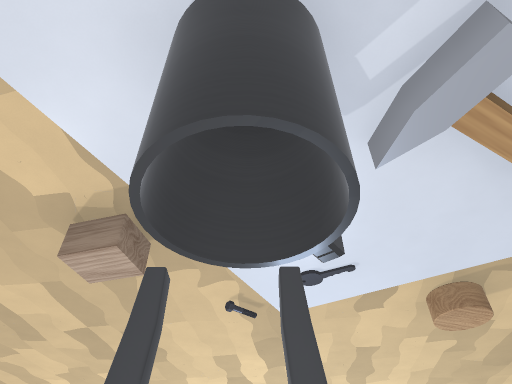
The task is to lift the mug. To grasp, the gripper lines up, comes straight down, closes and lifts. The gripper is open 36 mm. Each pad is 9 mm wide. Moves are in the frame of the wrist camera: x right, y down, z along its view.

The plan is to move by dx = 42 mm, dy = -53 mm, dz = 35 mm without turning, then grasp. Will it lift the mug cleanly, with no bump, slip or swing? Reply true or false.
true
